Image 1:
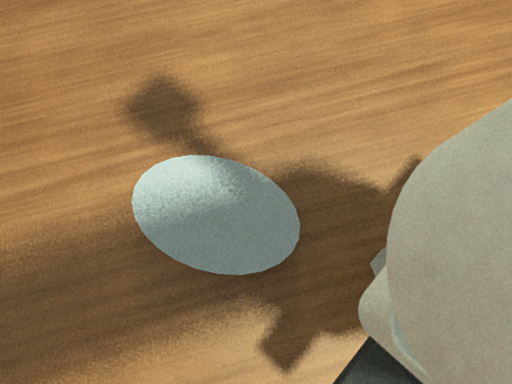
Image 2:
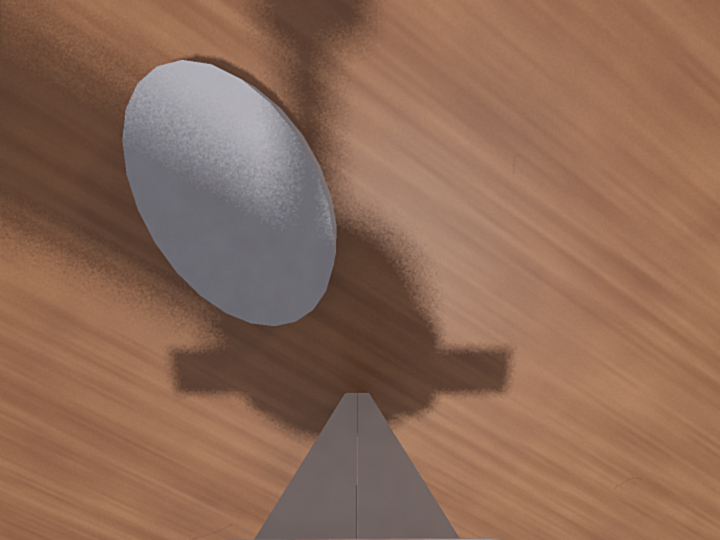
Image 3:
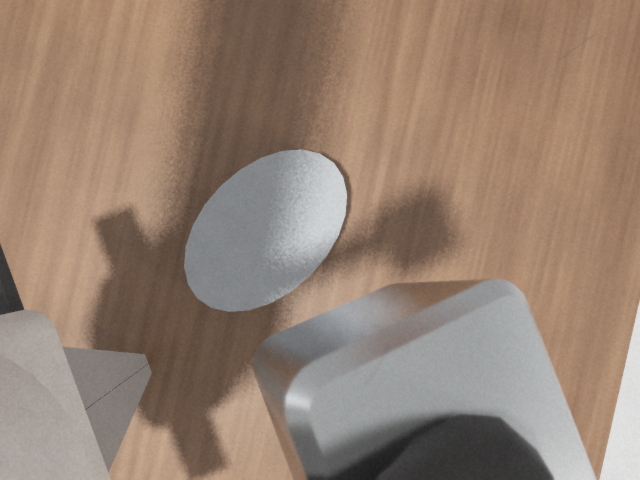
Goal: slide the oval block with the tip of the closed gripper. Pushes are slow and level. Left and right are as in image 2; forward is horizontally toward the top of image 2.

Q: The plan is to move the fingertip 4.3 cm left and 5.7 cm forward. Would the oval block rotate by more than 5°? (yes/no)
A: yes
